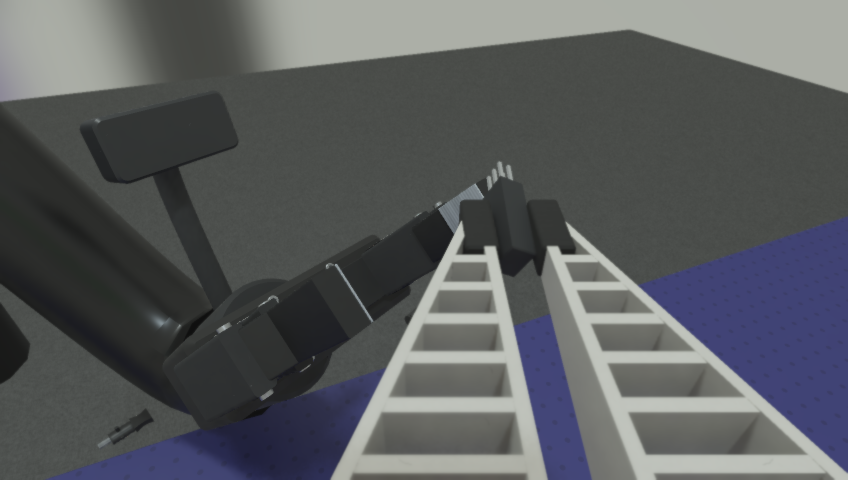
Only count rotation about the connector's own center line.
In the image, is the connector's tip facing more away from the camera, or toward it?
away
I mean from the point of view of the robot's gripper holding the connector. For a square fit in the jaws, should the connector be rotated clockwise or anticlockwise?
anticlockwise
